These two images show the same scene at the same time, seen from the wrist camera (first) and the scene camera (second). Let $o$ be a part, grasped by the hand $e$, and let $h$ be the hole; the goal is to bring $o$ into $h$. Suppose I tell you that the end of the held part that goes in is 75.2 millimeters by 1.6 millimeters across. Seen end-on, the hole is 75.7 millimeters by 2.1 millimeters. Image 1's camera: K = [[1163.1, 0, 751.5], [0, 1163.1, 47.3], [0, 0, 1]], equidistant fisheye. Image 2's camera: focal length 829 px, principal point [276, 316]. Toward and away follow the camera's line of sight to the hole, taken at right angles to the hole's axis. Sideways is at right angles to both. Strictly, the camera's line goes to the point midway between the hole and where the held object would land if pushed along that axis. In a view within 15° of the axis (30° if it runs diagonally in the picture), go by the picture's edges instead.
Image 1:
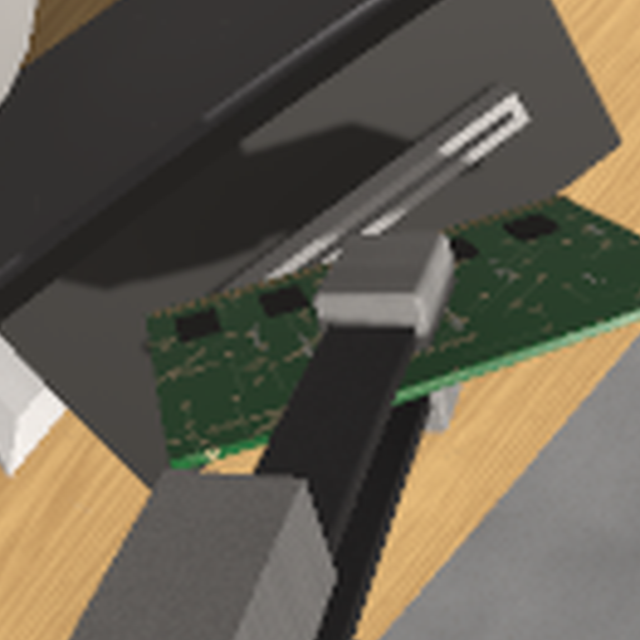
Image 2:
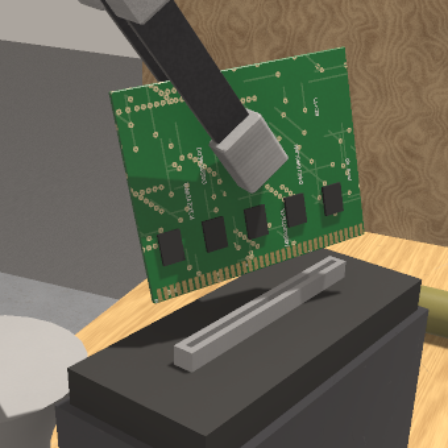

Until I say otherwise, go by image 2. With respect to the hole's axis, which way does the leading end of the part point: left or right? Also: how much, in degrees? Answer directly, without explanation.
11° right

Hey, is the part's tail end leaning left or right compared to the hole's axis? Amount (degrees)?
11° left

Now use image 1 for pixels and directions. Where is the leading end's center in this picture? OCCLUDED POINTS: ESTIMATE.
[359, 257]

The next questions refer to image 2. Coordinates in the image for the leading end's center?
[265, 266]

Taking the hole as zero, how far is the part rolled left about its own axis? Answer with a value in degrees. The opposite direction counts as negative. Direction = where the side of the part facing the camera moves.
21

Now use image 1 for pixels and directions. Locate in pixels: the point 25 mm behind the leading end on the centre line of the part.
[396, 299]

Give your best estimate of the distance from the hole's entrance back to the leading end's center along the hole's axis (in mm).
10.5

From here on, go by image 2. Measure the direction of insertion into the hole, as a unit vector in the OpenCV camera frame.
[-0.05, 0.88, 0.47]

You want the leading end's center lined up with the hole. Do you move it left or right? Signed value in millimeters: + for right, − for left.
1.6

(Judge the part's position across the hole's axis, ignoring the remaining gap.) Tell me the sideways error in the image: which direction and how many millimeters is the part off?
Left, 1.6 mm

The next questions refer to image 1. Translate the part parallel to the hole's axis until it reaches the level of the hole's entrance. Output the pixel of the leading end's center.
[339, 232]

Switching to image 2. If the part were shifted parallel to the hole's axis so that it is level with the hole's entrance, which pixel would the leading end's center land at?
[264, 297]

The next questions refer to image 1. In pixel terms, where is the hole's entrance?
[345, 238]

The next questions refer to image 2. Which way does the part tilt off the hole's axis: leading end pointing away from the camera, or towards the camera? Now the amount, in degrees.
7° towards

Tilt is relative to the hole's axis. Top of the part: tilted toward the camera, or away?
Away

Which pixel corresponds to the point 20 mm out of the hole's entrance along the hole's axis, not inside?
[272, 238]

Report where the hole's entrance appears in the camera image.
[269, 298]

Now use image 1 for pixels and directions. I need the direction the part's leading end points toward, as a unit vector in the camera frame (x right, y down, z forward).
[-0.52, -0.09, 0.85]

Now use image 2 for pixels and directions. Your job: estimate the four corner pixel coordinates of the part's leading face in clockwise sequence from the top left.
[157, 301], [357, 235], [360, 235], [159, 302]

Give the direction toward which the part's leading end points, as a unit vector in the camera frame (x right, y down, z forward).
[0.14, 0.92, 0.36]

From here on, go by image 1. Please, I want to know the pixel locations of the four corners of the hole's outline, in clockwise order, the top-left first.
[179, 357], [505, 113], [510, 122], [186, 365]
